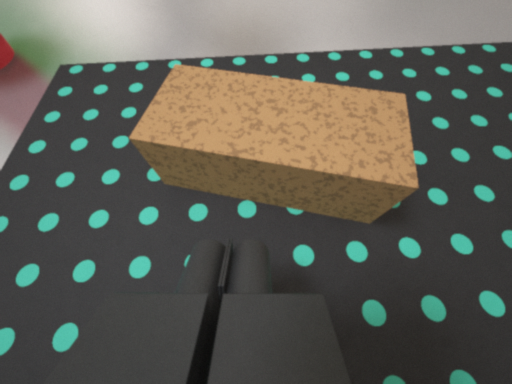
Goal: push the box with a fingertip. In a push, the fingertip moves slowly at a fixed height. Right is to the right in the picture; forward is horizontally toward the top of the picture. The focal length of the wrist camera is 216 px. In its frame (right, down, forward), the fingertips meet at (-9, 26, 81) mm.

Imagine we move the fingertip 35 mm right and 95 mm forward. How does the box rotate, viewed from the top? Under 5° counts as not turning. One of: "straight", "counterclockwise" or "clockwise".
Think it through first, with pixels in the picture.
The push goes from (231, 262) to (301, 91).
In the picture, it goes mostly up.
The center of mass is at (272, 143). Projected to the push's height, it's at (274, 121).
The push's line passes right of the center of mass.
Pushing up, right of the center of mass, turns it counterclockwise.
Answer: counterclockwise

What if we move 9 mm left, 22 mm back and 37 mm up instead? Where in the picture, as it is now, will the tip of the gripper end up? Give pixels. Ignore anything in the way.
(152, 359)

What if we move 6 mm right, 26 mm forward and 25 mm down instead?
(251, 220)
